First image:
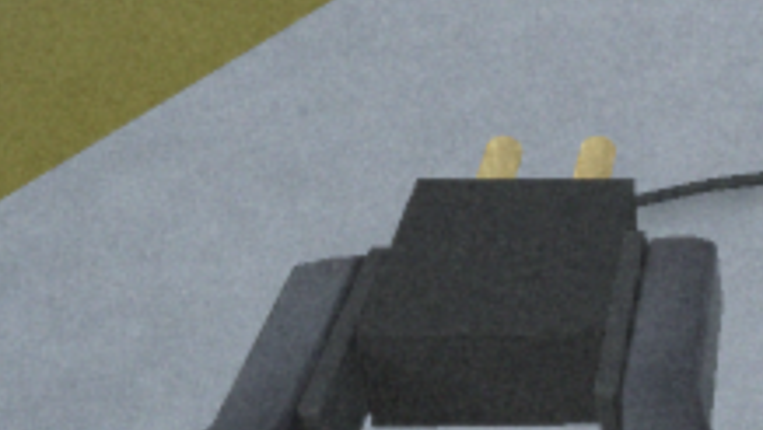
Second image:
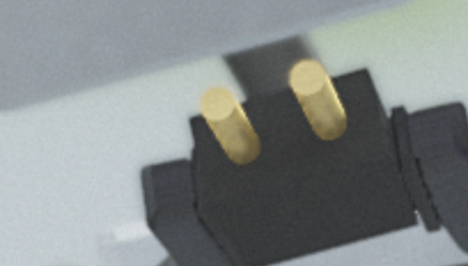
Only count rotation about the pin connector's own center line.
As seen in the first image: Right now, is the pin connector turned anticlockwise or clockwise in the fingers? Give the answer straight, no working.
Clockwise
